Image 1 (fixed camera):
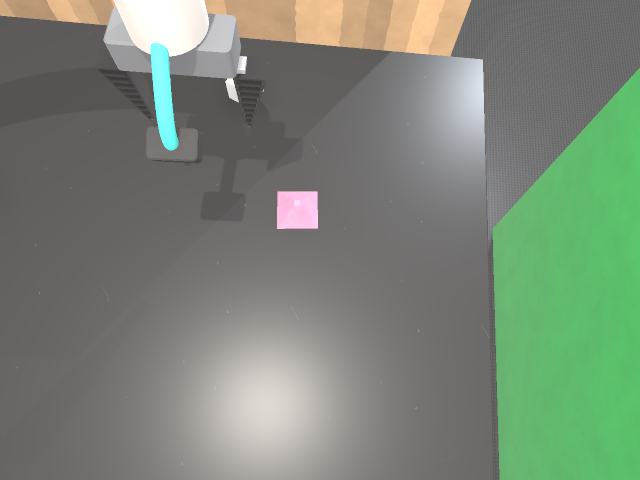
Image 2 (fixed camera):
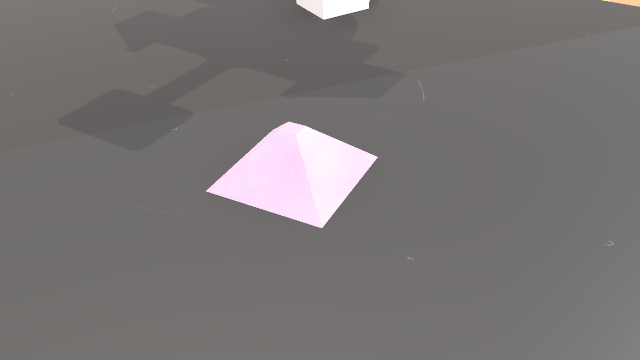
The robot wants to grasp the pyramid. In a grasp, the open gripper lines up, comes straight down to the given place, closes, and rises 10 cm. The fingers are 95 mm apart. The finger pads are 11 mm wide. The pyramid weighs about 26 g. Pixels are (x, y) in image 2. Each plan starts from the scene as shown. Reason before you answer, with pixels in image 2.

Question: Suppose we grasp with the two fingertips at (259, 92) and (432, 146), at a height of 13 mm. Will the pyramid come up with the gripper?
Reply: Way in: clear.
Between the pads: nothing. They close 11 mm short of it.
Answer: No.

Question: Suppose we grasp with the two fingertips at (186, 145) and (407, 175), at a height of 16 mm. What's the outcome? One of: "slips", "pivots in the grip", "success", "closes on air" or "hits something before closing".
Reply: Way in: clear.
The fingers overlap it by 5 mm from their tips.
They meet a corner or a slope.
That's too steep for friction to hold.
Answer: slips
